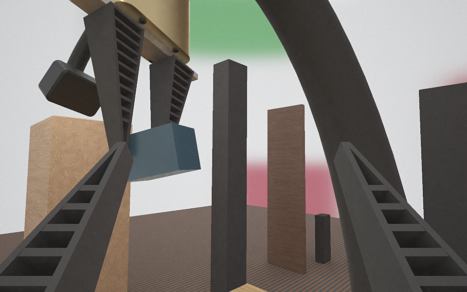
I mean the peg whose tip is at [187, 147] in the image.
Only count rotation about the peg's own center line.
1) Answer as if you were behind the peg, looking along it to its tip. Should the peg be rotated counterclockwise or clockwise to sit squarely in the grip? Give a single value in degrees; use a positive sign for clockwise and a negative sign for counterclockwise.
-13
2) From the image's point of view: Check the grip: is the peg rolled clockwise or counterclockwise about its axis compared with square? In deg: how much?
Counterclockwise, 13 degrees
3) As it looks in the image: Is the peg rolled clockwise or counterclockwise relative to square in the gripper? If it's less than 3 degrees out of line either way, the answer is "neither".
Counterclockwise
